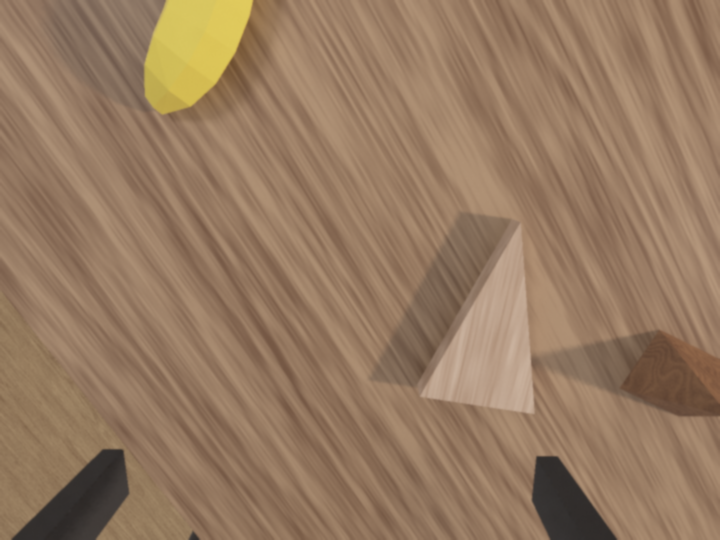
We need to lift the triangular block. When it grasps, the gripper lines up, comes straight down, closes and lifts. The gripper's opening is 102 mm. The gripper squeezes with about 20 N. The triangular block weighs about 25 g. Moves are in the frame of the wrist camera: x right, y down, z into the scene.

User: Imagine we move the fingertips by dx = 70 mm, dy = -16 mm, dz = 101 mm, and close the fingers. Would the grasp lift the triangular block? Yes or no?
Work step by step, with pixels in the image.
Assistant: Open fingertips: (383, 342) and (599, 344)
Their height above the table: 31 mm
Way in: clear.
Between the pads: nothing. They close 17 mm short of it.
Answer: No
